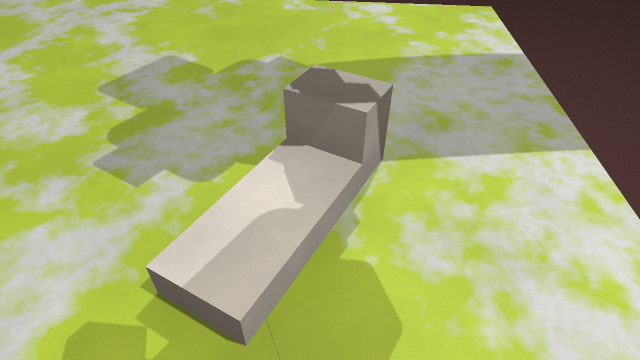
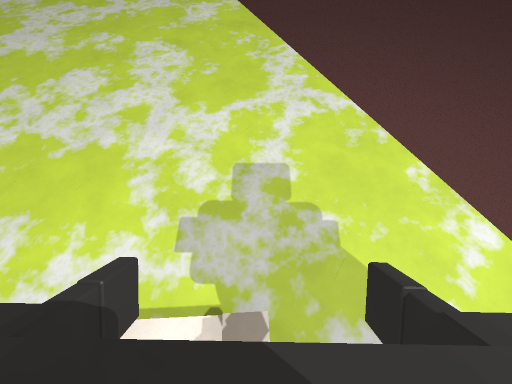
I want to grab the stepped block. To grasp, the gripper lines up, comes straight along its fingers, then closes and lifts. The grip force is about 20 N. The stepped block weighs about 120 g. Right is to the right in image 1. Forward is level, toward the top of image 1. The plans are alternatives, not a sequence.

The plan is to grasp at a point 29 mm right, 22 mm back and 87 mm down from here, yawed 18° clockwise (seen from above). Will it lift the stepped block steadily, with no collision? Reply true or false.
true

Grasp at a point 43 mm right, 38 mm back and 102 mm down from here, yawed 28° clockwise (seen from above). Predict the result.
A finger hits the stepped block on the way in.

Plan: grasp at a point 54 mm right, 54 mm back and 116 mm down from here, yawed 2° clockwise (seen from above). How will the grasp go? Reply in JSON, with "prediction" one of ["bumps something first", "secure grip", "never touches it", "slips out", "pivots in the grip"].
{"prediction": "bumps something first"}

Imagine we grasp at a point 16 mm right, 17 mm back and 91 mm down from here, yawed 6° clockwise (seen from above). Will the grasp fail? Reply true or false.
false

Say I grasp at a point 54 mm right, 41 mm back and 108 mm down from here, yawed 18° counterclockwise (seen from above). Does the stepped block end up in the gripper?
No.

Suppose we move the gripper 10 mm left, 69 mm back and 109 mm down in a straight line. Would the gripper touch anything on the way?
Yes

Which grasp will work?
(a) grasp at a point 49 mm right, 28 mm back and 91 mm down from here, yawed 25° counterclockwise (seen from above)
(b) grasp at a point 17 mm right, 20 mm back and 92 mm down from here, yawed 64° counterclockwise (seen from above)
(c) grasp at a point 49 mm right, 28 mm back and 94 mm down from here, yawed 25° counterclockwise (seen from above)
(b)

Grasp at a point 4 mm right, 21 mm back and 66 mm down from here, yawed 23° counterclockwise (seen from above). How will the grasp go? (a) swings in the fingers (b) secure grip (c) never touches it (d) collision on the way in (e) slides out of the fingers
c

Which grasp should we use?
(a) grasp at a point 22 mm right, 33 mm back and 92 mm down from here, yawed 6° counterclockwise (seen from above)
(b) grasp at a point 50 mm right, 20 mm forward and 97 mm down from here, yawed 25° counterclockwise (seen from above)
(a)

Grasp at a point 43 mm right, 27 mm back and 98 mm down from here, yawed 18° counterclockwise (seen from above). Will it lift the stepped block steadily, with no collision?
Yes

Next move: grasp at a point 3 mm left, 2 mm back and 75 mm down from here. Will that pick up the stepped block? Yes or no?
Yes
